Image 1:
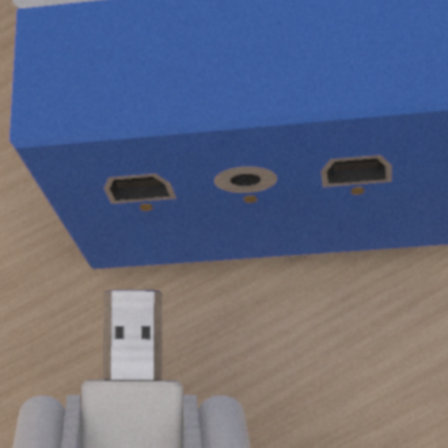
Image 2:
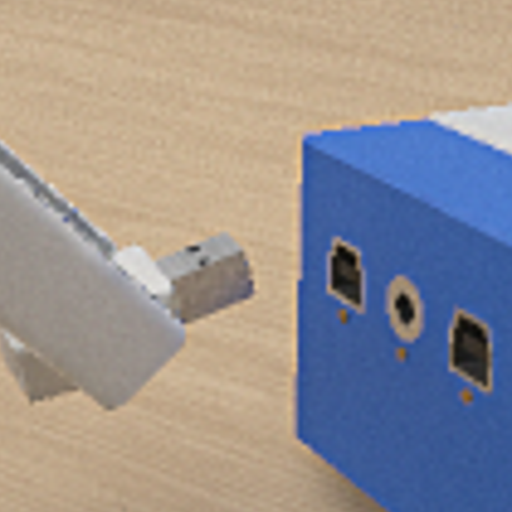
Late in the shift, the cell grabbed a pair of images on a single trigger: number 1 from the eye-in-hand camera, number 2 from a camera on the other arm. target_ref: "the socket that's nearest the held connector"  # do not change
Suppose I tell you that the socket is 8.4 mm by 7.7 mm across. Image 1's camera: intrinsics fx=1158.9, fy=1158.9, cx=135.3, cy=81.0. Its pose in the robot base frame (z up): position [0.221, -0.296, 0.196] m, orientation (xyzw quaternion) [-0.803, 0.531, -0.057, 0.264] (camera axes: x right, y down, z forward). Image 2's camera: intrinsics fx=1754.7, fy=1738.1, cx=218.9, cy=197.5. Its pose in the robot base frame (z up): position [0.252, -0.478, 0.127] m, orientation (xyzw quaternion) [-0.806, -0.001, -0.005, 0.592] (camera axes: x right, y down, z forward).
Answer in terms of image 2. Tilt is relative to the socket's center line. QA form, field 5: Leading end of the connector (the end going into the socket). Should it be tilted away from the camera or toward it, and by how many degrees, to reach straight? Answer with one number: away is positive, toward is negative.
10°
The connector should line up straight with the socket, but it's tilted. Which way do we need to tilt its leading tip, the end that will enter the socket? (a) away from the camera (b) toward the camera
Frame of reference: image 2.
a
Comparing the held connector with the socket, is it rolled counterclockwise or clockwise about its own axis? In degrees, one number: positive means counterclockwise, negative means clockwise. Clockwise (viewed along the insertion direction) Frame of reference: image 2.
-11
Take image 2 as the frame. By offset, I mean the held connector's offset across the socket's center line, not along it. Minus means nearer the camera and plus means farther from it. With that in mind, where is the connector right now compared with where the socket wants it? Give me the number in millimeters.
-2 mm
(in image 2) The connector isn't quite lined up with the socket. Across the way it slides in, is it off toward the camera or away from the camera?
toward
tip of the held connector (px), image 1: [133, 290]
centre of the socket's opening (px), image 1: [138, 188]
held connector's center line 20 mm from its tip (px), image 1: [131, 442]
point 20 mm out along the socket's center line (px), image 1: [138, 318]
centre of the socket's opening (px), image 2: [346, 273]
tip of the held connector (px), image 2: [239, 260]
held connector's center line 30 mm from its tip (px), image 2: [42, 342]
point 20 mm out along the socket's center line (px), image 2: [222, 293]
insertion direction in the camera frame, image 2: [0.90, -0.12, 0.43]
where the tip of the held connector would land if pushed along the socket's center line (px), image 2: [347, 244]
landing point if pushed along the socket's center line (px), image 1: [133, 175]
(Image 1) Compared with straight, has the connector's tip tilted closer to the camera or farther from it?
Closer to the camera.
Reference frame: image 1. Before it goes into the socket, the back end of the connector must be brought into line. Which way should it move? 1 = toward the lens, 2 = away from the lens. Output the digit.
1
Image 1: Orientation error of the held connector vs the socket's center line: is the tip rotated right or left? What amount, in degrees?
right, 1°
